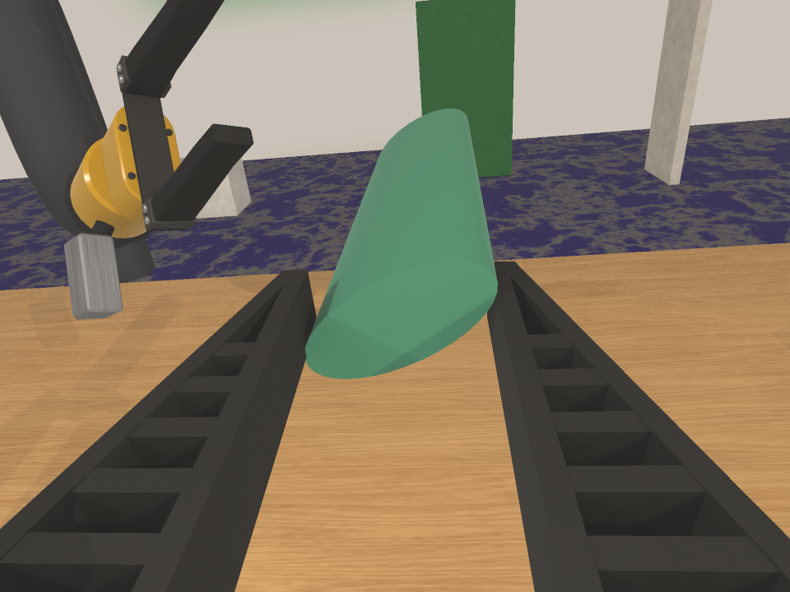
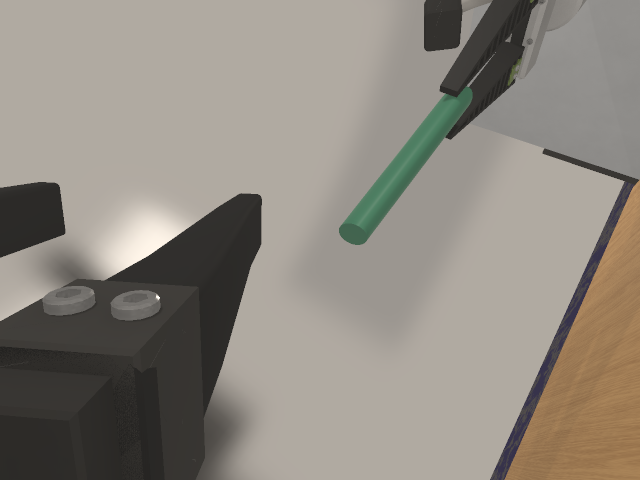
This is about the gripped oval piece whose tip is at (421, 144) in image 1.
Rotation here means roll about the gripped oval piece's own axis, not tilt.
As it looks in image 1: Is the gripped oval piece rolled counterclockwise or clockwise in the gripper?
Counterclockwise

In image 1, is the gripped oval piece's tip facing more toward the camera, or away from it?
Away

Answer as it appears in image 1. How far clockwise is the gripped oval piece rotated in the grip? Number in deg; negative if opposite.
-29
